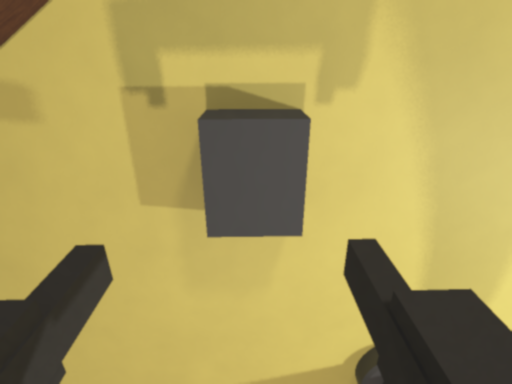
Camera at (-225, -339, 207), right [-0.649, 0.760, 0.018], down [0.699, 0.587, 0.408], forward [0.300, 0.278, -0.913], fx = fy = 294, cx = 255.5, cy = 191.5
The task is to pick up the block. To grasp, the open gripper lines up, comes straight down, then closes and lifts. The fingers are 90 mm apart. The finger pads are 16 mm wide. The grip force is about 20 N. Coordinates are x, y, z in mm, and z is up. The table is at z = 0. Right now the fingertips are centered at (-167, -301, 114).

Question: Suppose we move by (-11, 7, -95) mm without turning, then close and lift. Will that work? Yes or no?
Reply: Yes

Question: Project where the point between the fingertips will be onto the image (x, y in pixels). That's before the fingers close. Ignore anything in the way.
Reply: (256, 167)

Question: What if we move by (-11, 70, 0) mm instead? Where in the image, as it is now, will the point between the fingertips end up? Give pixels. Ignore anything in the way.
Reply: (368, 326)

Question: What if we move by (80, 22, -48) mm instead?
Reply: (182, 309)

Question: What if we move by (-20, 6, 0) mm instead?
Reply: (273, 233)

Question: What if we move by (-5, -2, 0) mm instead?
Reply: (231, 247)

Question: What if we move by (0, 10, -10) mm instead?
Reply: (248, 256)

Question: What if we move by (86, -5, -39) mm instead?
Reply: (134, 304)

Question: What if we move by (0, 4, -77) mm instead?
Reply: (241, 186)
